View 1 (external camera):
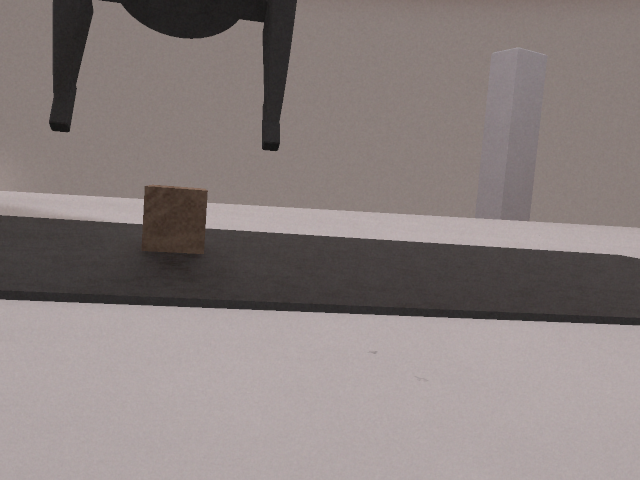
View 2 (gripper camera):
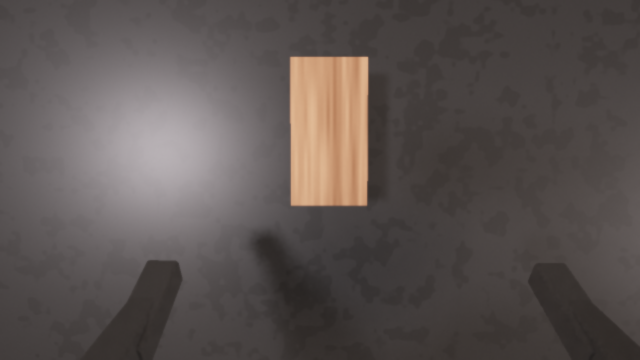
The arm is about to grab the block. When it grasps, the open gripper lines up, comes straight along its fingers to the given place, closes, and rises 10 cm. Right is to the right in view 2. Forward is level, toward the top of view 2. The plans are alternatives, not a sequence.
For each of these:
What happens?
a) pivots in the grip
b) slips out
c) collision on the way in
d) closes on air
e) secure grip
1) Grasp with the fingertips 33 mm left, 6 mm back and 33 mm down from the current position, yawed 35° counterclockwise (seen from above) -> c
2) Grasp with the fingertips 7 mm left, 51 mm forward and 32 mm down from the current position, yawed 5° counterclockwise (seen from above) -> e
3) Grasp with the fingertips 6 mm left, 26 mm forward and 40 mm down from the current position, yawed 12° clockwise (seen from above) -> e
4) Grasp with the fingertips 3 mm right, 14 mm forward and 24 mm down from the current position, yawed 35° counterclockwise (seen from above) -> b
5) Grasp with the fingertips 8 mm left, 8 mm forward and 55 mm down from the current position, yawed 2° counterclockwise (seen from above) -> c
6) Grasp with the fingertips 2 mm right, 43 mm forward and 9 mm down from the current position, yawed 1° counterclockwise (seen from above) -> d
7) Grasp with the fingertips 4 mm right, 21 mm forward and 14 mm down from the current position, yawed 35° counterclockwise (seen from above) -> d
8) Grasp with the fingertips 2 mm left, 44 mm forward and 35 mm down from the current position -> e
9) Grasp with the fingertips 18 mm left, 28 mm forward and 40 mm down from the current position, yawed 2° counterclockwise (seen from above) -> e
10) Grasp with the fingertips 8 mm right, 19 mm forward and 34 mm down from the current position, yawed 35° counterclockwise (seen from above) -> b
